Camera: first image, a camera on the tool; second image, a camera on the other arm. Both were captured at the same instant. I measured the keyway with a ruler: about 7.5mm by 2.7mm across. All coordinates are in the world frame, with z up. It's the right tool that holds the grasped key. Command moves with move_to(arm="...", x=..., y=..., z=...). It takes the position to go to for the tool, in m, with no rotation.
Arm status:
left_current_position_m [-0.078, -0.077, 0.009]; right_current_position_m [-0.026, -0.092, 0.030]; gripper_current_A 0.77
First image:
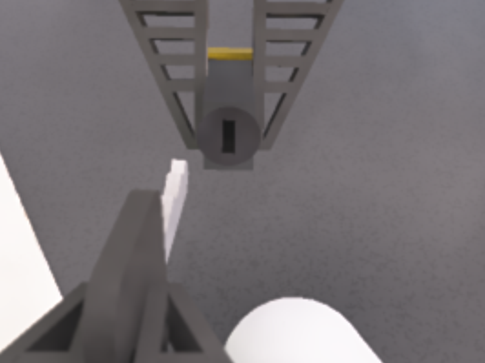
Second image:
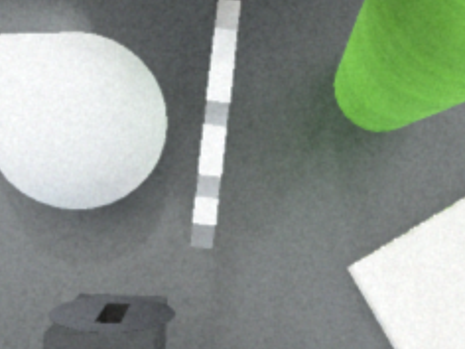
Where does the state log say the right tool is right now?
[-0.026, -0.092, 0.030]

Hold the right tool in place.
move_to(arm="right", x=-0.026, y=-0.092, z=0.030)
